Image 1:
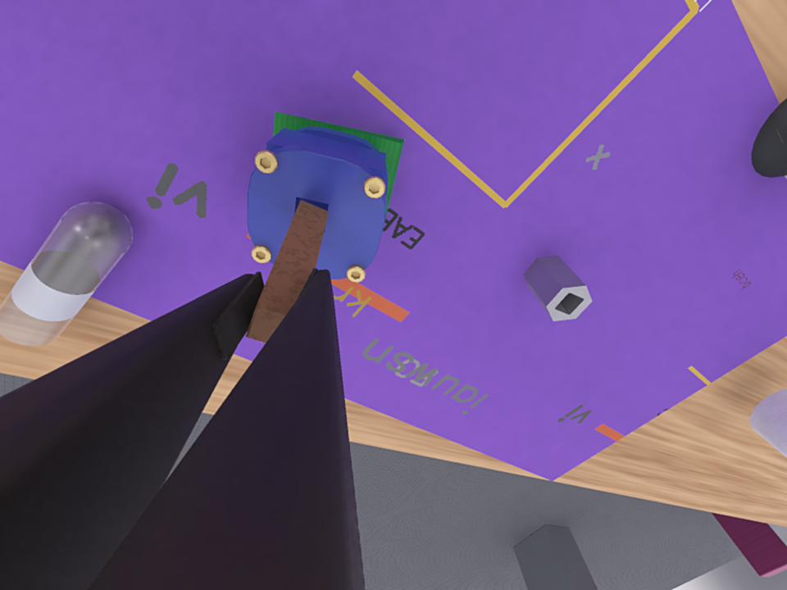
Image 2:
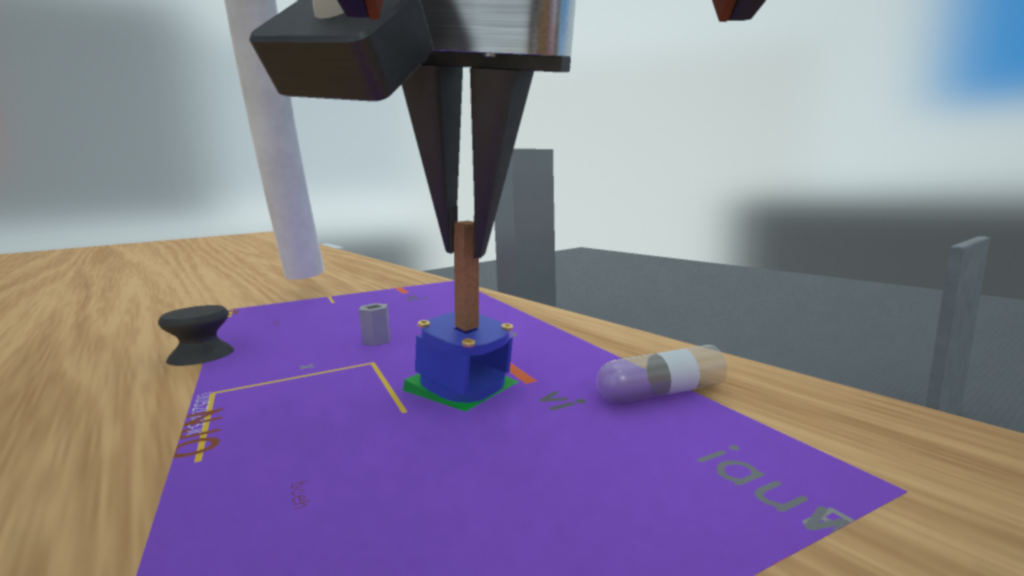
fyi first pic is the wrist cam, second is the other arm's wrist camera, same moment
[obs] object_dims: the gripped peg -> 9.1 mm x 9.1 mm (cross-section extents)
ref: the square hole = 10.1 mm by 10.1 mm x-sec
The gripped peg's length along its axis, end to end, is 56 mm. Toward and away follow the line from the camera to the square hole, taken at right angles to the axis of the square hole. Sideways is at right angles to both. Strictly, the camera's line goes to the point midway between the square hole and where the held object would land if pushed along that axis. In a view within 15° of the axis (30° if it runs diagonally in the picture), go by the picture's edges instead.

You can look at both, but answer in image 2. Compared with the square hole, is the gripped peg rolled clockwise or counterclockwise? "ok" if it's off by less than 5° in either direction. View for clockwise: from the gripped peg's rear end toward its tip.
clockwise
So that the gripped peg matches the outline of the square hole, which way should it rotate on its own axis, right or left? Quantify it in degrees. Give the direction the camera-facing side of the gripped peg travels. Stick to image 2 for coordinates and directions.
right, 12°
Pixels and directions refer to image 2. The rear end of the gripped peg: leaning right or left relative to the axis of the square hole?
left
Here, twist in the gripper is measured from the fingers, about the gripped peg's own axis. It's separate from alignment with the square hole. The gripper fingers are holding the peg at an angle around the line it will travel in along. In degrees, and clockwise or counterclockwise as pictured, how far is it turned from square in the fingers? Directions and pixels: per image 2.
30 degrees, clockwise
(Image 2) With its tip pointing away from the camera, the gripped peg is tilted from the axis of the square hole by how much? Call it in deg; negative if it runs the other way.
-1
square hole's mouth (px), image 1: (310, 215)
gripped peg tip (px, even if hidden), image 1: (310, 217)
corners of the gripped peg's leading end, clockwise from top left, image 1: (301, 201), (327, 211), (318, 233), (293, 223)
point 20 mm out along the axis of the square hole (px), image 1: (296, 244)
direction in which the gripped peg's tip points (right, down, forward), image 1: [-0.05, -0.55, 0.83]
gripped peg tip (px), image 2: (466, 327)
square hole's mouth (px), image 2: (466, 328)
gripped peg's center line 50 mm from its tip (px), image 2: (466, 234)
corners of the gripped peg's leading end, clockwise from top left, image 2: (456, 326), (468, 323), (477, 327), (464, 331)
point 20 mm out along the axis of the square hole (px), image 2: (468, 293)
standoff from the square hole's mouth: 0.8 mm
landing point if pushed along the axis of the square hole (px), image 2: (466, 328)
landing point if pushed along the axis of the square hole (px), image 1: (310, 216)
